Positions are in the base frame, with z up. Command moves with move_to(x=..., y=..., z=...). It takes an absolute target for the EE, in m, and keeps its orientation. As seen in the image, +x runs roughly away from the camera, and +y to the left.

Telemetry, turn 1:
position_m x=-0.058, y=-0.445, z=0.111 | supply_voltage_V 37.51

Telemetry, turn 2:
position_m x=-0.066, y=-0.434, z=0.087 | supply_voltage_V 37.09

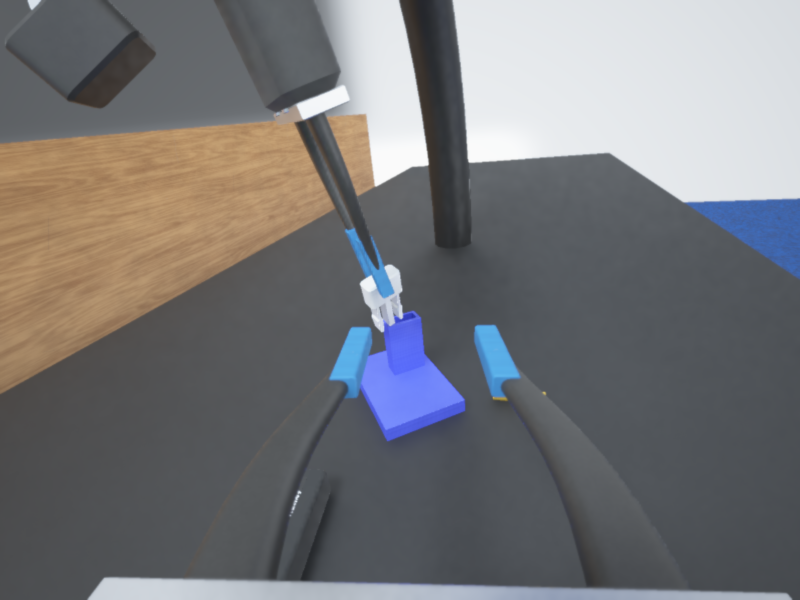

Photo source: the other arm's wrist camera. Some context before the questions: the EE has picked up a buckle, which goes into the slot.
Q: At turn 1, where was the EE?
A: x=-0.058, y=-0.445, z=0.111

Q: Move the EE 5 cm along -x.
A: move_to(x=-0.116, y=-0.434, z=0.087)
